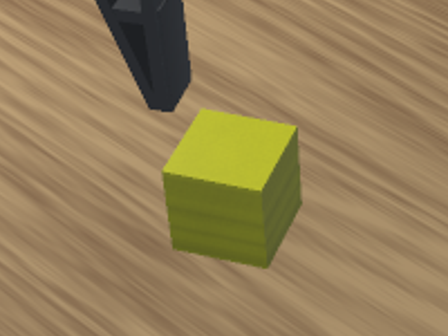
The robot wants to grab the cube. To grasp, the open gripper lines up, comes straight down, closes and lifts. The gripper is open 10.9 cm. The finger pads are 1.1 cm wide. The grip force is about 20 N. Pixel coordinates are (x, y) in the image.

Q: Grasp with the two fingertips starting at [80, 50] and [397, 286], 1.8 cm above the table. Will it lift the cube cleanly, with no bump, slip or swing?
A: Yes
